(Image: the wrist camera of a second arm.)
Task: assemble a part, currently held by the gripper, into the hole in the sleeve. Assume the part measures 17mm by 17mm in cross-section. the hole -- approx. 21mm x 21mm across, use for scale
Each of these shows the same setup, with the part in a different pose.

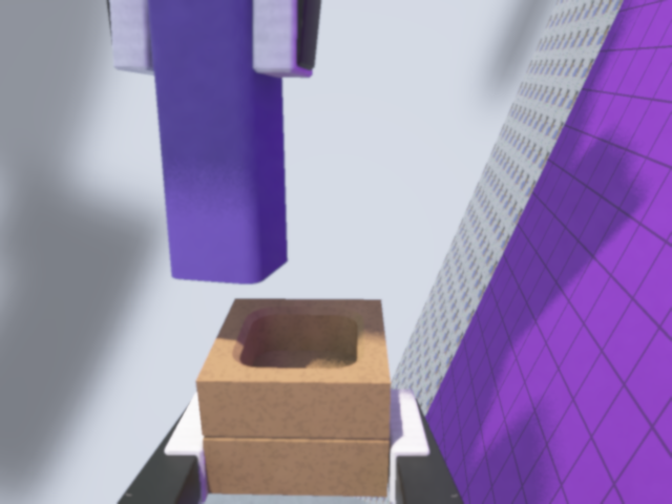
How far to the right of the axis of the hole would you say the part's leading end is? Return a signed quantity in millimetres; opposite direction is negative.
-11.9
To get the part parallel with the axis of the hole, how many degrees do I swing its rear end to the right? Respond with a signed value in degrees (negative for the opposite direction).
-1
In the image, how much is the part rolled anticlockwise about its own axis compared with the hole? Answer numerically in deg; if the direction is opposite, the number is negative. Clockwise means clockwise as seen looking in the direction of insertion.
-13
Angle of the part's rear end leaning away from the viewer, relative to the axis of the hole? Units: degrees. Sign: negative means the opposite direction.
+6
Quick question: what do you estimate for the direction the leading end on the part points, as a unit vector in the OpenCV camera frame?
[0.01, 0.97, 0.25]
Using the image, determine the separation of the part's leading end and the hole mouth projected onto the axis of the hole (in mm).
12.7 mm

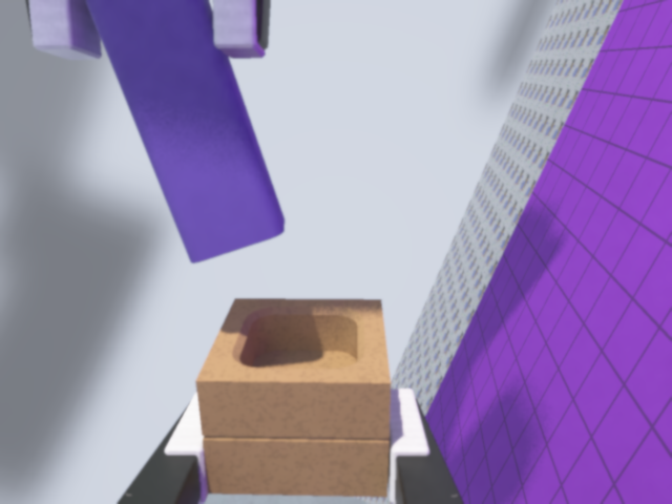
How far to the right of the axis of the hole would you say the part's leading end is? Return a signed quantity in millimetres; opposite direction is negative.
-10.2
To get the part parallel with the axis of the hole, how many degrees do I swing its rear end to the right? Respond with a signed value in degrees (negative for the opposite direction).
+16
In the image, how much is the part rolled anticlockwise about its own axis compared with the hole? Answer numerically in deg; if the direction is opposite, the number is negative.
+7
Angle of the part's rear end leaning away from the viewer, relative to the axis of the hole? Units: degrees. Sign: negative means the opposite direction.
+7
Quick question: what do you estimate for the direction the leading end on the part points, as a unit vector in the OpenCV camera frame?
[0.30, 0.92, 0.25]
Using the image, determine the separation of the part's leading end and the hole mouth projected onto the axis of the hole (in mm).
17.3 mm

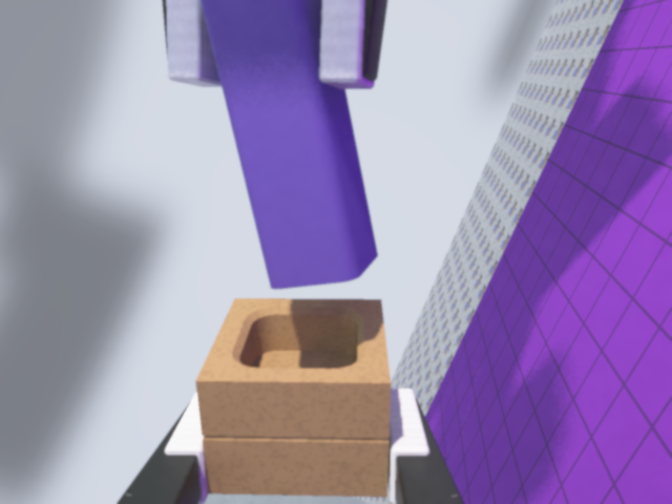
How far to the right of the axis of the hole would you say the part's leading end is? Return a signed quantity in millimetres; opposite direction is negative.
+4.8
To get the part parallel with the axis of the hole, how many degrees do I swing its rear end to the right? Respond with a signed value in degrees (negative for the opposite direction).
+11
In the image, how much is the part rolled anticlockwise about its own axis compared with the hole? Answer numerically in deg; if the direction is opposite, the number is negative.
-16
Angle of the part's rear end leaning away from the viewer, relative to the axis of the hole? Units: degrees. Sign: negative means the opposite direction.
+8
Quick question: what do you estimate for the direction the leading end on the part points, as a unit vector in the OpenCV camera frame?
[0.20, 0.96, 0.21]
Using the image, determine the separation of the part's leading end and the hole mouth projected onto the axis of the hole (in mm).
11.7 mm

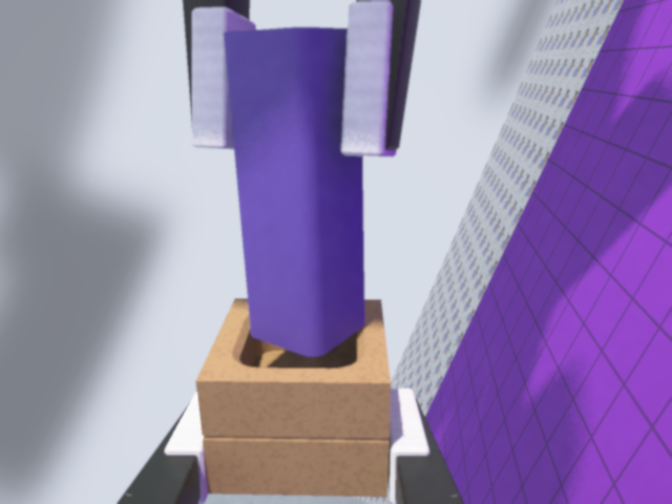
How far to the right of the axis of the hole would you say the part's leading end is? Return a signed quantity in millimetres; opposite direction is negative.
+1.4
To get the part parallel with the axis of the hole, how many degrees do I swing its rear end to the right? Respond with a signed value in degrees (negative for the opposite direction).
+1
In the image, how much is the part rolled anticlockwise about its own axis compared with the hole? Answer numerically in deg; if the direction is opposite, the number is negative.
-34
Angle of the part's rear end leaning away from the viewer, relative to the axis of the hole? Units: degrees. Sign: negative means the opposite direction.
+1
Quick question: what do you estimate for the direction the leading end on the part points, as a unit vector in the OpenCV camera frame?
[0.03, 0.94, 0.34]
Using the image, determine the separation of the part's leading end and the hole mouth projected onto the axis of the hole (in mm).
0.4 mm

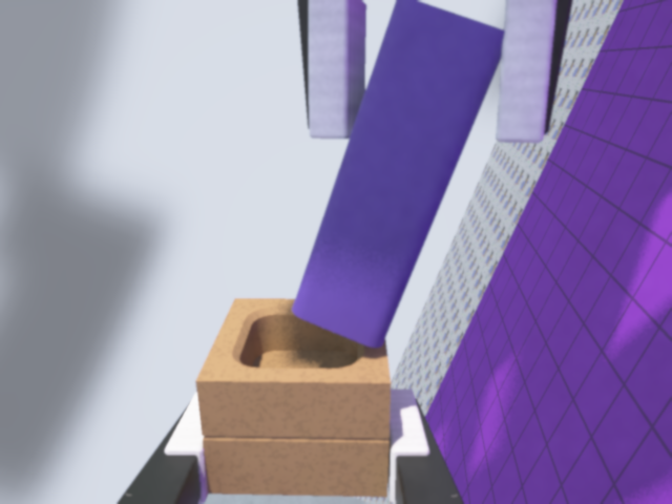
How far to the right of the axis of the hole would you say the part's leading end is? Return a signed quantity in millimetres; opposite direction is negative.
+7.9
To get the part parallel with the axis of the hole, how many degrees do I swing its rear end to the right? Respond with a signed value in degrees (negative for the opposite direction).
-19
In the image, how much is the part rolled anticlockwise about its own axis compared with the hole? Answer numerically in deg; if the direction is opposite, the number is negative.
-11
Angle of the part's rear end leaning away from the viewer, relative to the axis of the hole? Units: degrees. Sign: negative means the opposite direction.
-1
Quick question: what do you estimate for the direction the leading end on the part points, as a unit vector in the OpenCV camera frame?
[-0.31, 0.89, 0.34]
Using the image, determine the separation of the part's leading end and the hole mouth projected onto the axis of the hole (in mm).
4.4 mm

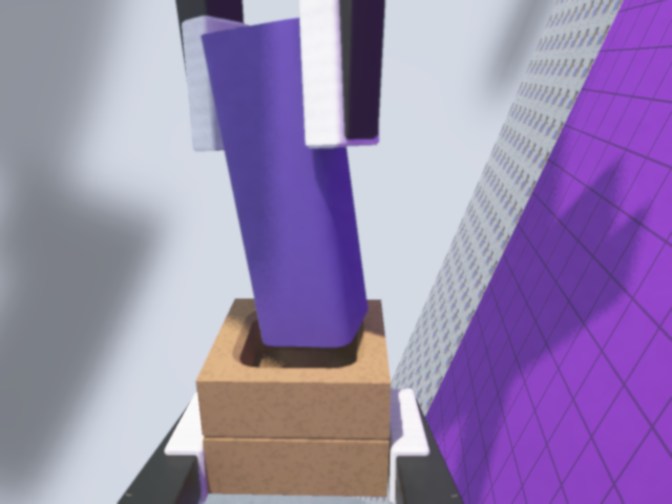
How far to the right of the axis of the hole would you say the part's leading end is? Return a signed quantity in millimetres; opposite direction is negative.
+3.0
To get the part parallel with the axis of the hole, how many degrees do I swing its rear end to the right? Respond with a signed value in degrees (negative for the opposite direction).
+7
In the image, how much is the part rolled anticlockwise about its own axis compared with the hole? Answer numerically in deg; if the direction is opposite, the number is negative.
-15
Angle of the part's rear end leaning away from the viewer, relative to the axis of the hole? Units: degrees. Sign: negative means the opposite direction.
+2
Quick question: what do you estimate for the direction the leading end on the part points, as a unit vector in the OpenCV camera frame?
[0.14, 0.94, 0.32]
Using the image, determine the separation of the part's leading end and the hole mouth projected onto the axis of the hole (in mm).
1.3 mm

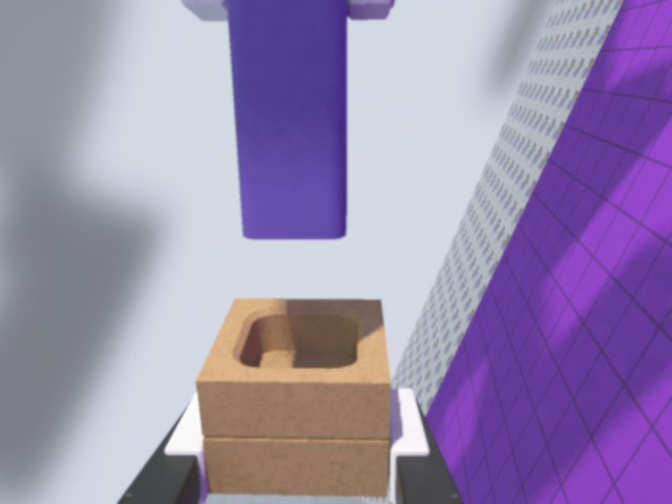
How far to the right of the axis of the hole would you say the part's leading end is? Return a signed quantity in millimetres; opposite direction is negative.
0.0
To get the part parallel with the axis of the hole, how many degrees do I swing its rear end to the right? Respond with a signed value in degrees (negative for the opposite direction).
0
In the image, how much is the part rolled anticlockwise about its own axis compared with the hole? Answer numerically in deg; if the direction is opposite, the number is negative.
0
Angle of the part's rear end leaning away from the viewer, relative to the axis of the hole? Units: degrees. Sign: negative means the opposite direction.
0
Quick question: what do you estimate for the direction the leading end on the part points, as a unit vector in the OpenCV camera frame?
[0.01, 0.94, 0.35]
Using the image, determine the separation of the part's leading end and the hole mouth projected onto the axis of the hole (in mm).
21.5 mm

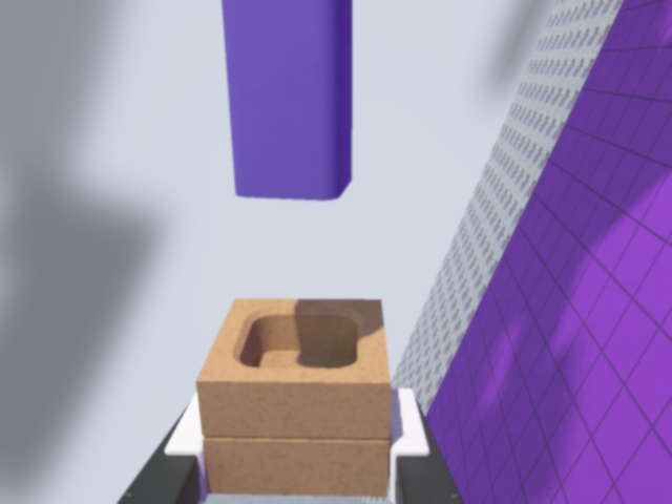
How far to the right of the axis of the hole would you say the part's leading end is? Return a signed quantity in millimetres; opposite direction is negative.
0.0
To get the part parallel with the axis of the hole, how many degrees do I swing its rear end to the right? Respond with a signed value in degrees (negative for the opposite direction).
0
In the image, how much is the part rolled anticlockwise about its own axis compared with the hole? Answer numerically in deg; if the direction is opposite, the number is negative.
-9
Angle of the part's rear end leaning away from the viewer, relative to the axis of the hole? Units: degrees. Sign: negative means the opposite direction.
0
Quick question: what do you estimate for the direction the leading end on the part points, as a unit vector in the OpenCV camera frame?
[0.01, 0.94, 0.35]
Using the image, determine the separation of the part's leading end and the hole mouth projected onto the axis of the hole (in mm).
28.4 mm
